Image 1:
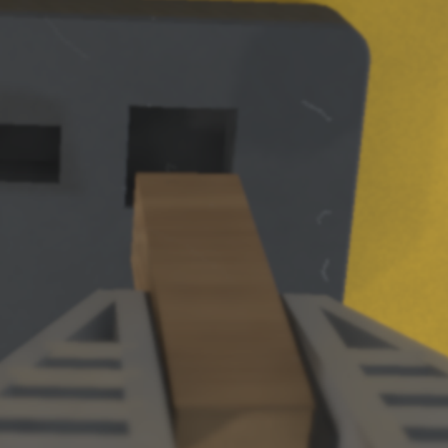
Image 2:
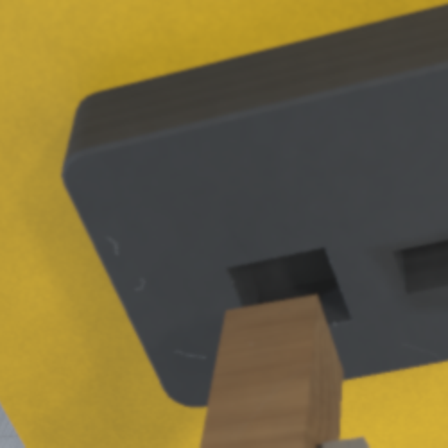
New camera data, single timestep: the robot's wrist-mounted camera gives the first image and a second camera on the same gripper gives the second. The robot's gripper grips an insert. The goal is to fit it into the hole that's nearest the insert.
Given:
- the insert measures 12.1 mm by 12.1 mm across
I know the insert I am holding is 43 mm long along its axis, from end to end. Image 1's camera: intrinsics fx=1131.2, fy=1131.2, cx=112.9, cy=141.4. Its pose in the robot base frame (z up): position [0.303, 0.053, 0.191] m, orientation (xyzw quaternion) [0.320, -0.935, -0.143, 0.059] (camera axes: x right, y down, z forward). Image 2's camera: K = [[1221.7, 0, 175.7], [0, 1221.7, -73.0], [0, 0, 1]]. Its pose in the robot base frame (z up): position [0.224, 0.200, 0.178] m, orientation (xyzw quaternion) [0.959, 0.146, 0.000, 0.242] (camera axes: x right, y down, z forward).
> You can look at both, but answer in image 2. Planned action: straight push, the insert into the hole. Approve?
Not yet. Swing the insert's tail end 5° right and 7° farther from the camera, pivoting on its tip. Shift the insert 0.8 mm right and 3.5 mm farther from the camera. Then slide it straight in.
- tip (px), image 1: (183, 216)
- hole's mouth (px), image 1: (179, 158)
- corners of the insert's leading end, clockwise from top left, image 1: (136, 171), (237, 173), (228, 259), (131, 258)
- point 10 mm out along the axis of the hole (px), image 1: (185, 185)
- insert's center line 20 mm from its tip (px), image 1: (205, 311)
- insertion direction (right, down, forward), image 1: [-0.02, -0.30, 0.95]
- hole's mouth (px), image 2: (290, 295)
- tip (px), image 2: (285, 339)
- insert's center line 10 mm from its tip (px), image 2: (278, 394)
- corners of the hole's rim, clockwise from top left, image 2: (227, 269), (324, 248), (352, 321), (257, 339)
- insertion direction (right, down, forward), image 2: [0.07, -0.46, 0.88]
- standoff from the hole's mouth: 11.4 mm
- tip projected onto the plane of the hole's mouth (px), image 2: (284, 276)
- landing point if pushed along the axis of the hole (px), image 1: (176, 184)

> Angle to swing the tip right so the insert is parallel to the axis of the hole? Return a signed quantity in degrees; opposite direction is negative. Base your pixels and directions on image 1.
0

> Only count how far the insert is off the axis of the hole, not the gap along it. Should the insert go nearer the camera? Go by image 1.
Yes

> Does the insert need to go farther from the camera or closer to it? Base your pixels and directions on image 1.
Closer to the camera, by 3.4 mm.
